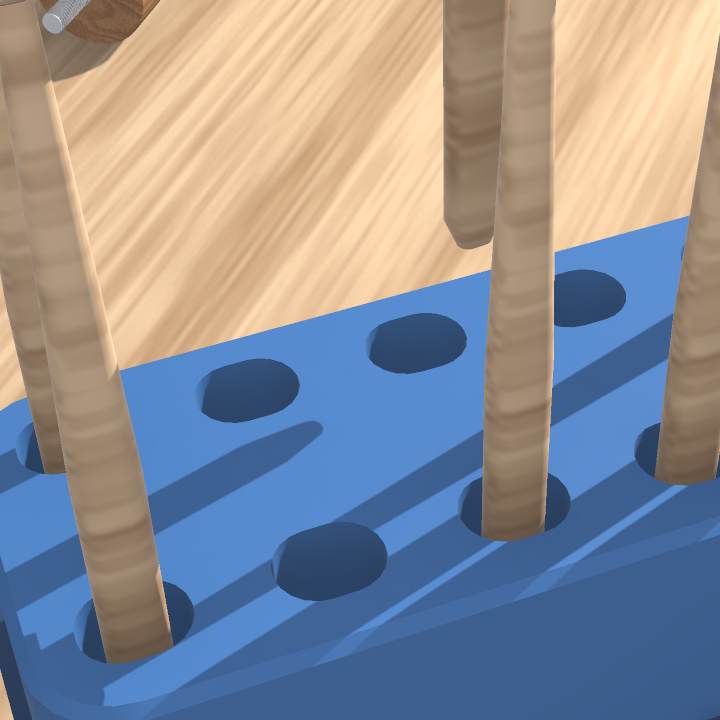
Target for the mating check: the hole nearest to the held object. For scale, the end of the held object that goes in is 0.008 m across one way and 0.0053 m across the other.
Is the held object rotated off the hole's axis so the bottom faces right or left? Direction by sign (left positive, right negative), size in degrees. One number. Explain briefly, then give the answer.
Bottom at (473, 239)
20 mm back along its center line: (475, 109)
If it were straight, that would be at (475, 109)
The difference has a component of 0.0 px left
At about 8.3 px/mm, that's 0.0 / 8.3 = 0.0 mm
Its back end leans asin(0.0 / 20) = 0° that way
Final answer: 0
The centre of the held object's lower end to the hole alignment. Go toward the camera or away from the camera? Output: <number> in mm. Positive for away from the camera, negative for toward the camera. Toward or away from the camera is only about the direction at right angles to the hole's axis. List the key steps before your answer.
Bottom at (473, 239), hole at (415, 342)
Gap along the axis ≈ 17.3 mm
Pushed straight in, it lands at (472, 339)
Its miss has a component of 2.6 px away from the camera
Scale that way ≈ 4.91 px/mm
Offset = 2.6 / 4.91 = 0.5 mm
Final answer: -0.5
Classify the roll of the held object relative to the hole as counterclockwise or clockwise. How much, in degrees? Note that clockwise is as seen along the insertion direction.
Counterclockwise, 4 deg
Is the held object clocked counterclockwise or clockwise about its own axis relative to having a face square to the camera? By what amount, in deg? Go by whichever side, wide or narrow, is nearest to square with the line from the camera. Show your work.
Across its bottom, its midline runs from (457, 245) to (490, 234)
Square to the camera, that would run from (455, 239) to (492, 239)
So it's rolled about 28° counterclockwise
Final answer: Counterclockwise, 28 deg
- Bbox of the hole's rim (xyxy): [364, 313, 466, 373]
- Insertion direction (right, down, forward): [0.04, 0.74, 0.67]
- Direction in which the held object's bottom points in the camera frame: [0.04, 0.74, 0.67]
